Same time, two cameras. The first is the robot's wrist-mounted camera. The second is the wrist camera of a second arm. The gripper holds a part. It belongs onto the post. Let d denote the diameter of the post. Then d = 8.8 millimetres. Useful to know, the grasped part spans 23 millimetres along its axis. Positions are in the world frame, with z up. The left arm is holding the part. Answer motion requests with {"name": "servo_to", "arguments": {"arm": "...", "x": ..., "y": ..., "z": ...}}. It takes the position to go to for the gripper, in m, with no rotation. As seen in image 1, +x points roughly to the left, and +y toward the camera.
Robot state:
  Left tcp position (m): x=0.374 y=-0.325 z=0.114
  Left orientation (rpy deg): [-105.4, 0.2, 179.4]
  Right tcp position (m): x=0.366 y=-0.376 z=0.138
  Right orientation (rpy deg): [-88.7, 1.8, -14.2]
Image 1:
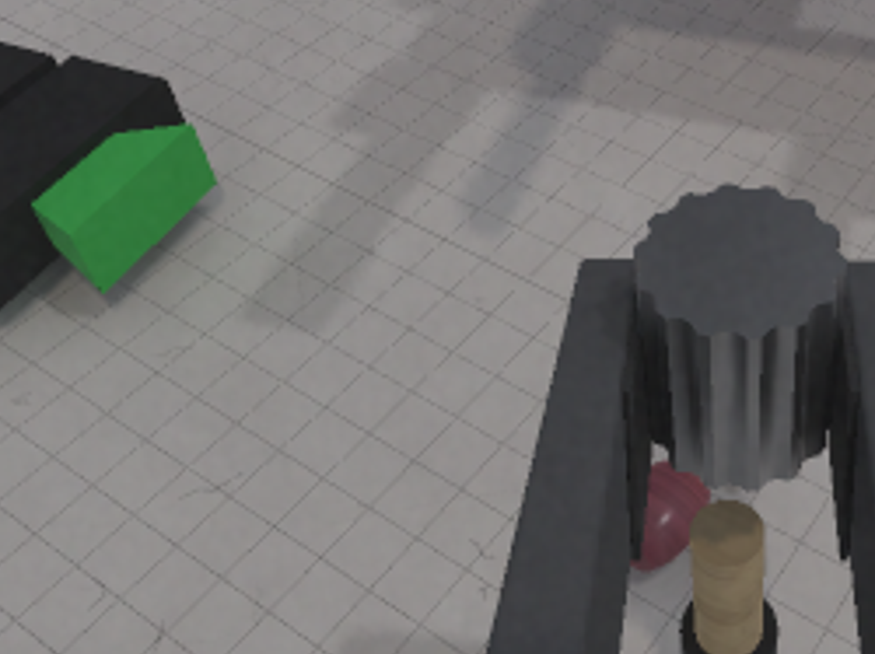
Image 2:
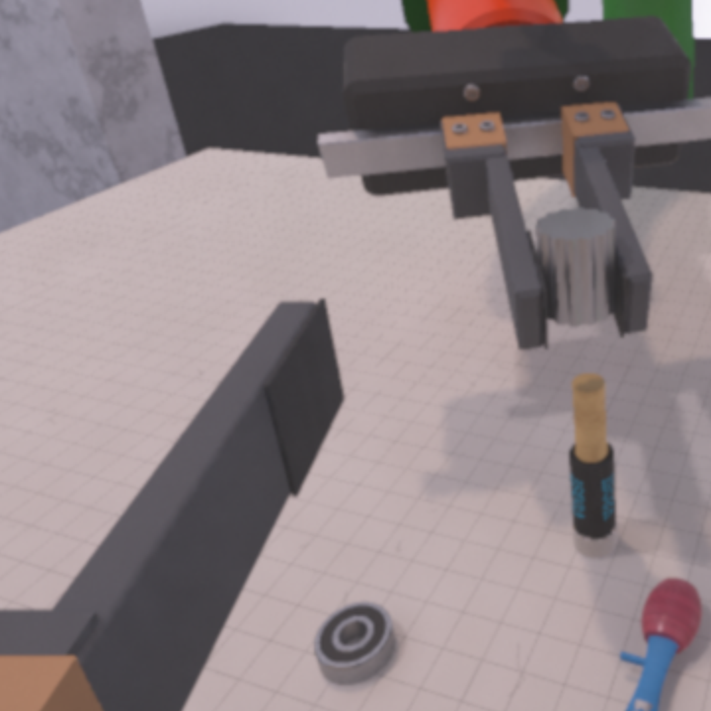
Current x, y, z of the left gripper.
x=0.374 y=-0.325 z=0.114
